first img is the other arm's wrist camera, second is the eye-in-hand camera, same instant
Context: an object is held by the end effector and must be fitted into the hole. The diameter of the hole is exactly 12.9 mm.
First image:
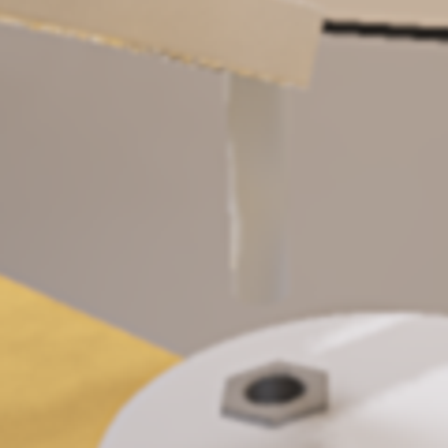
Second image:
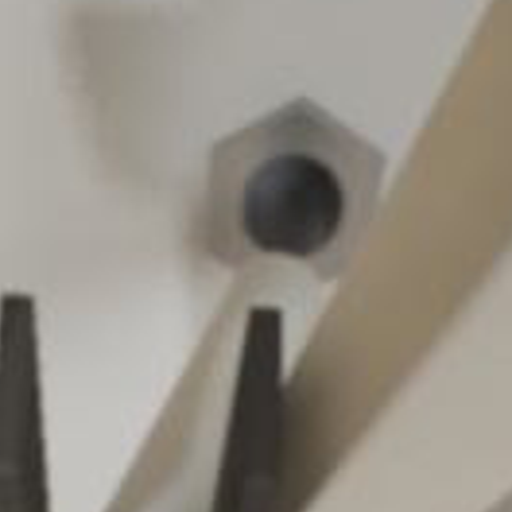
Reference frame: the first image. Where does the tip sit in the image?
[261, 289]

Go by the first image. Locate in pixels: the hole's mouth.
[274, 388]

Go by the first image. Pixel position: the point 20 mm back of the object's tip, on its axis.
[259, 202]

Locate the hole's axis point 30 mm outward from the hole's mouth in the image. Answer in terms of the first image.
[261, 254]

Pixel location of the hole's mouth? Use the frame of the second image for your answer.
[291, 211]

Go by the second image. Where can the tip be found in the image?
[276, 301]

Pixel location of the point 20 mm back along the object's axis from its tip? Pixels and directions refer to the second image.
[227, 397]

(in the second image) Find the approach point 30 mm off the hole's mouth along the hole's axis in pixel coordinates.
[270, 344]

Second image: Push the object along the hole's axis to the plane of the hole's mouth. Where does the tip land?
[291, 204]

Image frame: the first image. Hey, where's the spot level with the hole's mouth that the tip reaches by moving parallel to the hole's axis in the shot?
[271, 389]

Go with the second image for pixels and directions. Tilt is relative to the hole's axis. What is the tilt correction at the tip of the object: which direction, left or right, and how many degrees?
Left, 11°

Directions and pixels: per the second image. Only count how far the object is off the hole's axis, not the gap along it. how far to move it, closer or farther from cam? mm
farther, 0.8 mm

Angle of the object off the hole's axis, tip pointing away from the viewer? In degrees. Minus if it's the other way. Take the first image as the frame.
10

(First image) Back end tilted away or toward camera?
toward
